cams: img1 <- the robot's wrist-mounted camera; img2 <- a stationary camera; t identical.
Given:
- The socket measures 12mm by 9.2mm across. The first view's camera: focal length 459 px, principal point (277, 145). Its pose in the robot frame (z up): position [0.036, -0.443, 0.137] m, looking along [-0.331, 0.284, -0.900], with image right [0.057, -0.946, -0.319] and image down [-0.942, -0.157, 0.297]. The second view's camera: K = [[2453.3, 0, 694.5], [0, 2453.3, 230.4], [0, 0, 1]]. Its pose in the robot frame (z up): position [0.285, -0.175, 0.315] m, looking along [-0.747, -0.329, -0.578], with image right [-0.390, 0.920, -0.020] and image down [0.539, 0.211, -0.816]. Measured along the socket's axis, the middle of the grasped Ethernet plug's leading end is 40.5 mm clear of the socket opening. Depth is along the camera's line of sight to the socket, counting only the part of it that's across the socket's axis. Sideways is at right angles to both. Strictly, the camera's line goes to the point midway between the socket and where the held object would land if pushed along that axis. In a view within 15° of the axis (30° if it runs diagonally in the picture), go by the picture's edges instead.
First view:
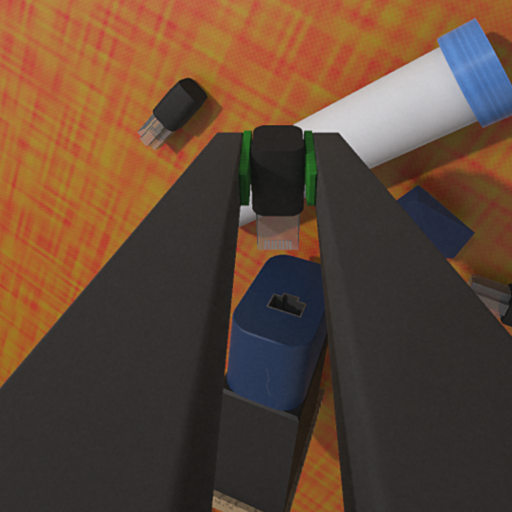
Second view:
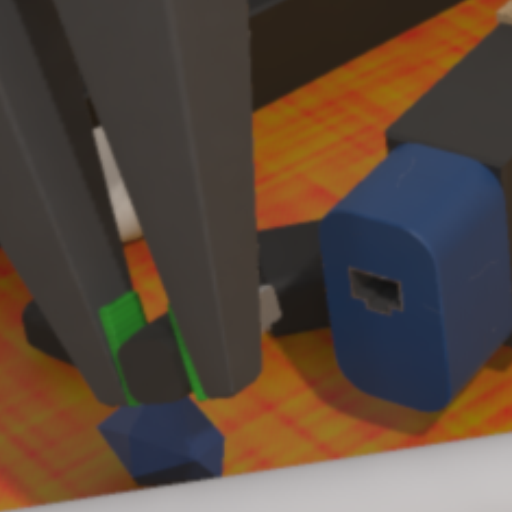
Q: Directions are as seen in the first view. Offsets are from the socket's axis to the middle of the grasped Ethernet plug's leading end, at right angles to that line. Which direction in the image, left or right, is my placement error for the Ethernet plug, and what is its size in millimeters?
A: Left, 5.5 mm
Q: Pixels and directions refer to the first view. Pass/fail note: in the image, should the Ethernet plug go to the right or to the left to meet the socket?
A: To the right
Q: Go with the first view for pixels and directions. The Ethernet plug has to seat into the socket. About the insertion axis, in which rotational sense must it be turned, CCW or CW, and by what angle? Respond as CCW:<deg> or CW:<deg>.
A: CW:19
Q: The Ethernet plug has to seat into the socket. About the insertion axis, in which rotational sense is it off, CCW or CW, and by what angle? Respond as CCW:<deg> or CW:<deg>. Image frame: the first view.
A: CCW:19
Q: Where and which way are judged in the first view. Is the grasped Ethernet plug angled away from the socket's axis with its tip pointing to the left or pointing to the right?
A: Right
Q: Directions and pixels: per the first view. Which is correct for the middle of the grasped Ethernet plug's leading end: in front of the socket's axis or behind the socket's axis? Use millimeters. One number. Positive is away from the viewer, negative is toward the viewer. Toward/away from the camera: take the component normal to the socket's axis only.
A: -23.5
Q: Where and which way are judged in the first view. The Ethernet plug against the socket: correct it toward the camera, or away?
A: away
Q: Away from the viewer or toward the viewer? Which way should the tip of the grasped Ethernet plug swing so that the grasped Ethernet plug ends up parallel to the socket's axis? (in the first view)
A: Toward
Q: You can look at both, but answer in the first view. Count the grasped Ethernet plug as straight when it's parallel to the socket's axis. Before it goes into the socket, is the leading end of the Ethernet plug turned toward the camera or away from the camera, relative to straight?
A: away
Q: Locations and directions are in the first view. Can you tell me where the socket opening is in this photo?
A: (286, 305)
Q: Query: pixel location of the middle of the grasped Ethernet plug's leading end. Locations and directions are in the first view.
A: (277, 242)
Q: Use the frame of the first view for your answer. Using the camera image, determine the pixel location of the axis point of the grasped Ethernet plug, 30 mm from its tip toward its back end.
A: (277, 154)
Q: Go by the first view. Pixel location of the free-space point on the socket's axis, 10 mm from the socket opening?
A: (289, 282)
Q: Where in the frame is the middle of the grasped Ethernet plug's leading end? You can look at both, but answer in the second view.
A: (253, 302)
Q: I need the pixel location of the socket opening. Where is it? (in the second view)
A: (376, 289)
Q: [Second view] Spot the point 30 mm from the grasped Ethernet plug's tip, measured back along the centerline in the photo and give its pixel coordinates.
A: (165, 362)
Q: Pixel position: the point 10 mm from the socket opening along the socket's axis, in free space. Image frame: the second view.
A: (350, 314)
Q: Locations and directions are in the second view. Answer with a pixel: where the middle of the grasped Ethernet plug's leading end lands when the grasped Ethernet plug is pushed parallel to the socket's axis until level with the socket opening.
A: (364, 196)
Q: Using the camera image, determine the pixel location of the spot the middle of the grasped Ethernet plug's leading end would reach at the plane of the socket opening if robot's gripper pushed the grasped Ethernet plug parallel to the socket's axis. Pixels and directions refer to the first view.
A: (264, 351)
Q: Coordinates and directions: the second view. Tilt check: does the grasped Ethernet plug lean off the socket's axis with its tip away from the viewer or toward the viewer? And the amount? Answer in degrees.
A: Away, 11°
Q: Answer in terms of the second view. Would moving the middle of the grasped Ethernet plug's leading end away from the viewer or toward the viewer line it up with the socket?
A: Away
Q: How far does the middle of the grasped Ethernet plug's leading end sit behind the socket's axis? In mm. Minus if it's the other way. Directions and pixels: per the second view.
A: -18.4
